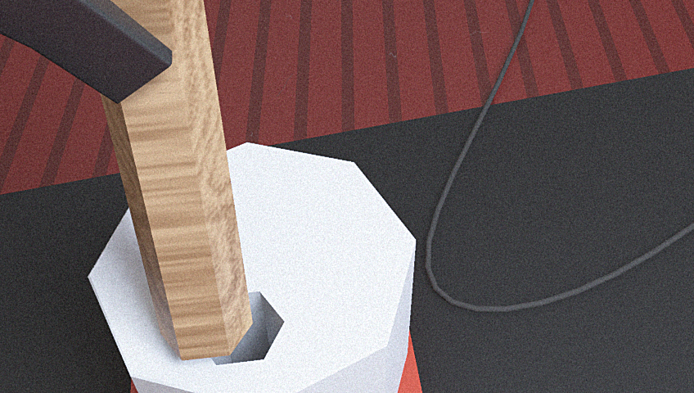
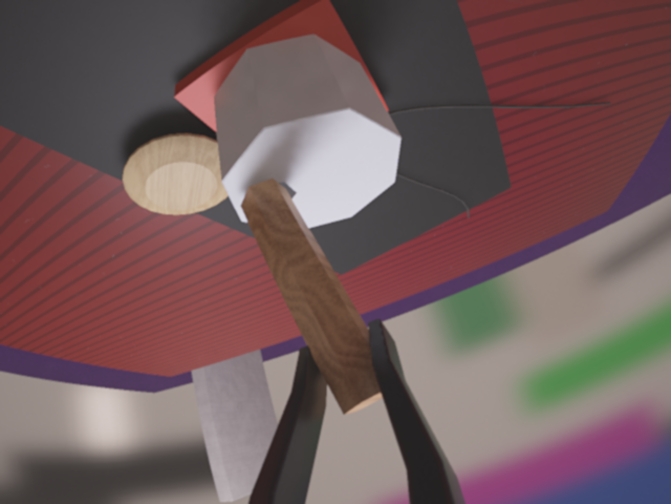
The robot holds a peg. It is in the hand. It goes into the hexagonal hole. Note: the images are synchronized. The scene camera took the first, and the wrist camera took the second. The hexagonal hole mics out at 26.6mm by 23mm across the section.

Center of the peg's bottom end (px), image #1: (206, 328)
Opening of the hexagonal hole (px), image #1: (238, 327)
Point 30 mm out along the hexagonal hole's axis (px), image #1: (224, 265)
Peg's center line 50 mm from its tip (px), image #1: (177, 183)
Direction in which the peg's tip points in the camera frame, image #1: [0.04, 0.81, 0.59]
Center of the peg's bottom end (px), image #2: (263, 197)
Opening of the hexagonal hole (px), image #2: (273, 197)
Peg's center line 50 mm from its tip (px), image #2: (302, 272)
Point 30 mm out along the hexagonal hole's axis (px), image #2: (284, 244)
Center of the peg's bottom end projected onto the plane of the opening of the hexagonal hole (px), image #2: (262, 191)
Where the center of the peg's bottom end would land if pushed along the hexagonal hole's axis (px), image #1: (208, 335)

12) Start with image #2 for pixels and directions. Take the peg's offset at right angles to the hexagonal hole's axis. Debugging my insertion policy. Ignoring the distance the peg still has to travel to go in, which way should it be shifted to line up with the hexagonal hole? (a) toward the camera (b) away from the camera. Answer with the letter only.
b

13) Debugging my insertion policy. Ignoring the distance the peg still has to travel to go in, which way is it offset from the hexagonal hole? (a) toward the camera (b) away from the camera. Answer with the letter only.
a

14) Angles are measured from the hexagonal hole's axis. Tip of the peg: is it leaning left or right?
Left.

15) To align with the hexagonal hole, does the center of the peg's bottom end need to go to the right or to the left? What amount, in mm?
Right, 5.2 mm

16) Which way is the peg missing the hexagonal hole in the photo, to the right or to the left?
It's missing it to the left.

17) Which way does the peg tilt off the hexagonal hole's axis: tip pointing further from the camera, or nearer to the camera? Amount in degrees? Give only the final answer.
Further, 6°

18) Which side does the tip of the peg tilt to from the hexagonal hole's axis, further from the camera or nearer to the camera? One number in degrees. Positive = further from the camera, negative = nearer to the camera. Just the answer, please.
+6

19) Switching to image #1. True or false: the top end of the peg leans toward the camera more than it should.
False

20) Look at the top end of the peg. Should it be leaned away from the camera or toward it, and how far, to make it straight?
Toward the camera, 13 degrees
